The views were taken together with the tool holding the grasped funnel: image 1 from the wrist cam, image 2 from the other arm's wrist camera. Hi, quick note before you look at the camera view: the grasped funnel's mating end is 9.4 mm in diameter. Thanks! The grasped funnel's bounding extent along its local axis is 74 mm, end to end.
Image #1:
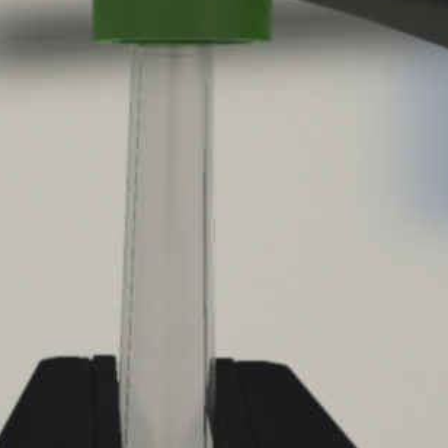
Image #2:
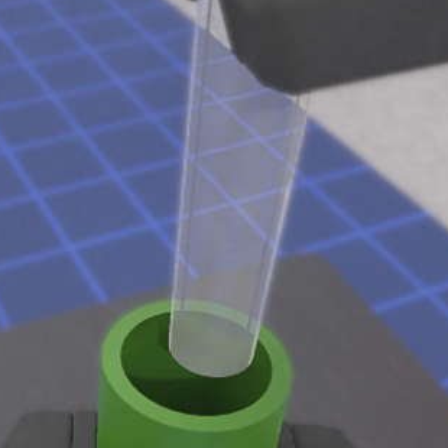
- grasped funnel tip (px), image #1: (172, 46)
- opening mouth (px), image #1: (180, 42)
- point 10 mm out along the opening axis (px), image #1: (178, 148)
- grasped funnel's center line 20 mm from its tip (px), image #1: (168, 261)
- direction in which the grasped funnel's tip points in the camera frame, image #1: [0.01, -1.00, -0.06]
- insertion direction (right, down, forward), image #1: [0.01, -1.00, -0.06]
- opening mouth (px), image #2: (195, 359)
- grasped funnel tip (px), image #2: (210, 347)
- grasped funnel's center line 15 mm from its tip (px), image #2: (232, 206)
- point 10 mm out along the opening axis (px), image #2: (208, 269)
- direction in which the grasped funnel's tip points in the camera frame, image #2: [-0.02, 0.83, 0.56]
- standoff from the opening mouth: 0 mm
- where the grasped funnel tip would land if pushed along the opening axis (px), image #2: (210, 350)
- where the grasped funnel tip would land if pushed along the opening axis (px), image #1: (172, 41)
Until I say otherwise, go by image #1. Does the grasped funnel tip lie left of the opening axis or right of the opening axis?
left
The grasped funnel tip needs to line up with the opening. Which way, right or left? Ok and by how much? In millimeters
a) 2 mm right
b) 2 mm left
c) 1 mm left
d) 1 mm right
d
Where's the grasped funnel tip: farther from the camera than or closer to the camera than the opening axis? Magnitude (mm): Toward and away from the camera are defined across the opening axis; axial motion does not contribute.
2 mm closer
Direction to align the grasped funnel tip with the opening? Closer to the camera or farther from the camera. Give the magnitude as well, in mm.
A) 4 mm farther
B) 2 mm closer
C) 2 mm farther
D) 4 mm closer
C
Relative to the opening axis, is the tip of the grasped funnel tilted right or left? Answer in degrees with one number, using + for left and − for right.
0.0
